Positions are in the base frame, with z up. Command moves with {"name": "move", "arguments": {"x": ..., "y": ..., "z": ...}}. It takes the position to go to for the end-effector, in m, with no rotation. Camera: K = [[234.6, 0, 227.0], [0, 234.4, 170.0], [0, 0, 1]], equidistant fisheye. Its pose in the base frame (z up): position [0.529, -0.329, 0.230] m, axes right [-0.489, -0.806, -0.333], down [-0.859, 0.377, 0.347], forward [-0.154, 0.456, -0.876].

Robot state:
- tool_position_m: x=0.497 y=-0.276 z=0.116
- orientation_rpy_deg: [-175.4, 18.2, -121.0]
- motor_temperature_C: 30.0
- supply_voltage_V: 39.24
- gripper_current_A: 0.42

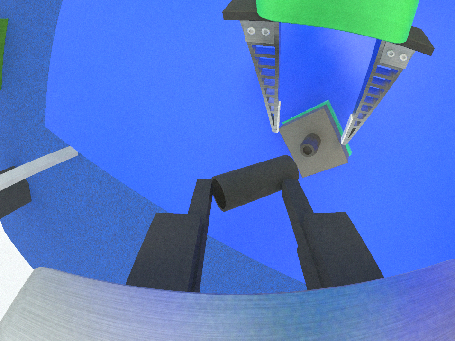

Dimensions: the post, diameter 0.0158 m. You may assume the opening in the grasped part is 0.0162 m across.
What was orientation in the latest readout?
[-175.4, 18.2, -121.0]

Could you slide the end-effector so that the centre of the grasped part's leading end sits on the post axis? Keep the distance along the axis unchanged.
{"name": "move", "arguments": {"x": 0.488, "y": -0.271, "z": 0.115}}

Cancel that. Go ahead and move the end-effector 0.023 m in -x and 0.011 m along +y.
{"name": "move", "arguments": {"x": 0.474, "y": -0.265, "z": 0.116}}
